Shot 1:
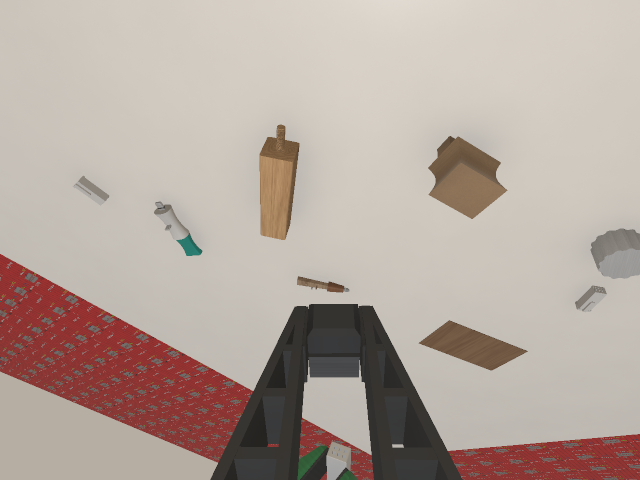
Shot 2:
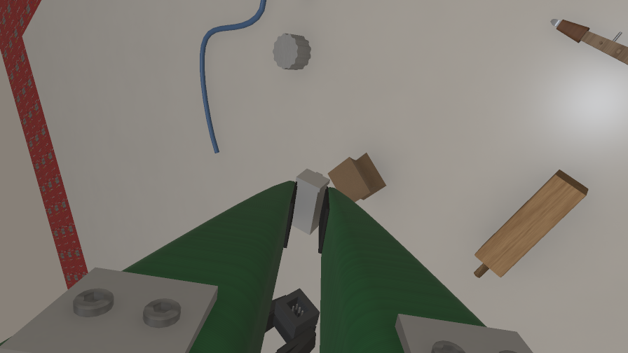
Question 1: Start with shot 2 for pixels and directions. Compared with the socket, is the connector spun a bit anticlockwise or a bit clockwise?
anticlockwise

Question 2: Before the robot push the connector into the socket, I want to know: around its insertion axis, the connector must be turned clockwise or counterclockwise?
Clockwise

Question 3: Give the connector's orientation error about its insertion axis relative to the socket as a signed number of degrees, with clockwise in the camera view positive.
-20°

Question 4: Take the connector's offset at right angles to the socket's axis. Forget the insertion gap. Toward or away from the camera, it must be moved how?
Away from the camera

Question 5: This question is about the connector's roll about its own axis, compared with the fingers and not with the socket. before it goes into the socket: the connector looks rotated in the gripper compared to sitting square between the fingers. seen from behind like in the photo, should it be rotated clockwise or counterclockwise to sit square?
counterclockwise

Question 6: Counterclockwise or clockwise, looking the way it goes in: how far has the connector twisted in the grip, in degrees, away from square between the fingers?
clockwise, 28 degrees

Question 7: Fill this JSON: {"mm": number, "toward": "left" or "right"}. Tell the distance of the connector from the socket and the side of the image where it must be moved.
{"mm": 3.8, "toward": "right"}

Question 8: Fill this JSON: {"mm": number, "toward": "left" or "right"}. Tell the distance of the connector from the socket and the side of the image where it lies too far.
{"mm": 3.8, "toward": "left"}
